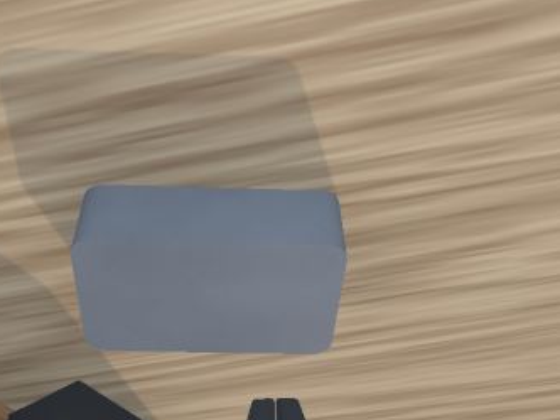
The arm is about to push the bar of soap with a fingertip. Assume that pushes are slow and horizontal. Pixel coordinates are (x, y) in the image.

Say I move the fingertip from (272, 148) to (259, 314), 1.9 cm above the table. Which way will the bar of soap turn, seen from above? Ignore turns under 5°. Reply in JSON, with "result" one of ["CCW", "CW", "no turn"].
{"result": "CW"}
